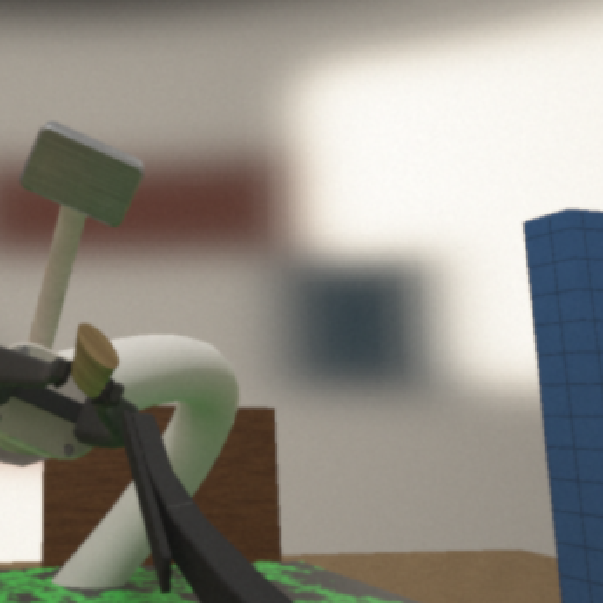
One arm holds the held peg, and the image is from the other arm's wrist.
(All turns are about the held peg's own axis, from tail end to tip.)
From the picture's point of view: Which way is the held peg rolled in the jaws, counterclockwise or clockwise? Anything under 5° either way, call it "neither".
clockwise

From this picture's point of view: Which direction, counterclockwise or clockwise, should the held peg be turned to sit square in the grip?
counterclockwise

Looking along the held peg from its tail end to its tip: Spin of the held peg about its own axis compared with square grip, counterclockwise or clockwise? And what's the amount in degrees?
counterclockwise, 27°
